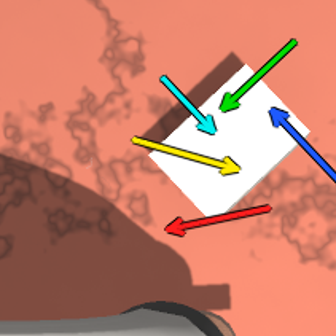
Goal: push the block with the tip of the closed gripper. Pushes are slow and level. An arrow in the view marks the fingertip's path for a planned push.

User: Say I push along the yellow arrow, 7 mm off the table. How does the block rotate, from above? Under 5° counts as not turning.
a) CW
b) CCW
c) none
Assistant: b

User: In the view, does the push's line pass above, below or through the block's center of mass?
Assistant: Below it

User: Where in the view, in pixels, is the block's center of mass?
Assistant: (230, 146)
